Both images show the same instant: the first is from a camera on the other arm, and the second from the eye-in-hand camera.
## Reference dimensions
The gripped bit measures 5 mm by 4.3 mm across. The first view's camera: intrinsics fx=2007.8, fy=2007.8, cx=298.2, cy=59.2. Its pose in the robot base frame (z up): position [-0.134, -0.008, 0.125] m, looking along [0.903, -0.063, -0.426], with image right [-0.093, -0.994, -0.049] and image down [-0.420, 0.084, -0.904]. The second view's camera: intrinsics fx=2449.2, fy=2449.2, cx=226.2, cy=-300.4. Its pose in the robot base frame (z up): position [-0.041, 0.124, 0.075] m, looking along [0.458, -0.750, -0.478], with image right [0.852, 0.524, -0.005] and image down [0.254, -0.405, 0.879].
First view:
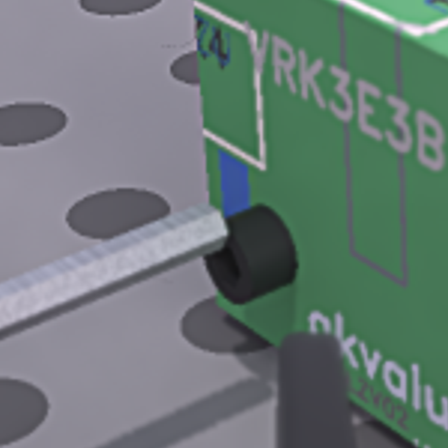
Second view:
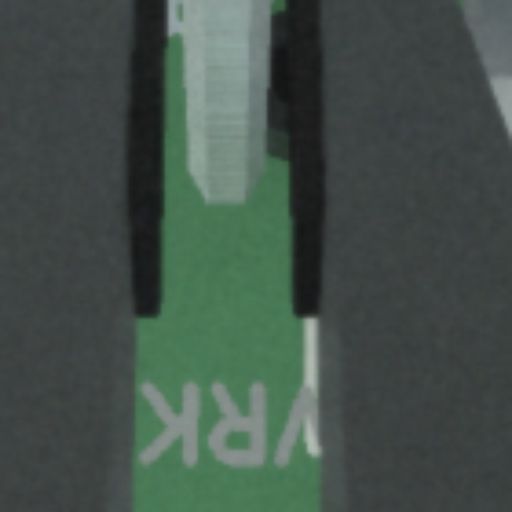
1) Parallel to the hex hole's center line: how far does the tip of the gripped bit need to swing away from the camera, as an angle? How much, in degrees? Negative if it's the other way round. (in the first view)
0.0
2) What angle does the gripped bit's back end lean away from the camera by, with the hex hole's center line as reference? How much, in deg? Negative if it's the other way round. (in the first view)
0.0
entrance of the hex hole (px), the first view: [226, 264]
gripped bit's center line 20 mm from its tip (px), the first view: [44, 294]
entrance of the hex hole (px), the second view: [300, 70]
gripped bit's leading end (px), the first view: [216, 223]
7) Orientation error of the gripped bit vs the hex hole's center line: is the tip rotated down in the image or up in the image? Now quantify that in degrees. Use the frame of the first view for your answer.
0.0 degrees
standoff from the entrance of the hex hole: 4.1 mm
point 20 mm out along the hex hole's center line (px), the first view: [63, 333]
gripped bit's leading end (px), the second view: [226, 173]
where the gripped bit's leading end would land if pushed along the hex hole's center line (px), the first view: [249, 210]
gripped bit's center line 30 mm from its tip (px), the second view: [226, 7]
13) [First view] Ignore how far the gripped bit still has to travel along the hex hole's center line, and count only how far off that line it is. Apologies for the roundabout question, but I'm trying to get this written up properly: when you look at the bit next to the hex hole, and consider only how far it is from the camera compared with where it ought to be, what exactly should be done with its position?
Move it farther from the camera
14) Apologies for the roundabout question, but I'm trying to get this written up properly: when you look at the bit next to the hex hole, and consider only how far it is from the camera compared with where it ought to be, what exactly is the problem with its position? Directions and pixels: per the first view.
It's too close to the camera
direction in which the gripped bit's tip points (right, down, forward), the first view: [0.80, -0.29, 0.53]
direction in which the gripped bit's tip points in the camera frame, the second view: [0.00, 0.48, 0.88]
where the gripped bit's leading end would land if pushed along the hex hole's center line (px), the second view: [226, 191]
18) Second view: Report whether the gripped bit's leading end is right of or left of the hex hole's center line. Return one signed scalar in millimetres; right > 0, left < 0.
-4.7
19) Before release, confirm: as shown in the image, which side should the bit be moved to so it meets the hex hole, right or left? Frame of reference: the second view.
Right
